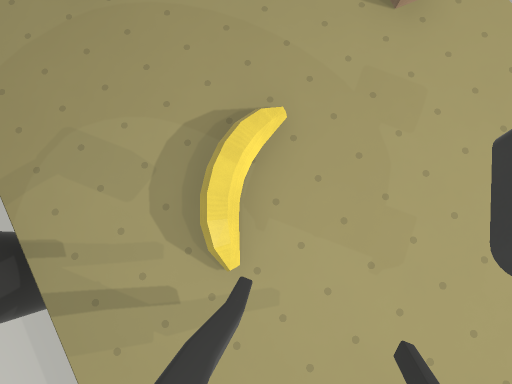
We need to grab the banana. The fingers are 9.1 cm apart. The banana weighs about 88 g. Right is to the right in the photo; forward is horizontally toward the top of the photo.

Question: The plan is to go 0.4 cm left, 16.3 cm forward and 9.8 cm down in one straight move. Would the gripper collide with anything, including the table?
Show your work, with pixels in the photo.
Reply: Path of the gripper's tip: (322, 318) to (290, 122)
Height above the table: 8.1 cm to -1.7 cm
After 10.3 cm, a finger hits the banana at (238, 169).
Answer: Yes.
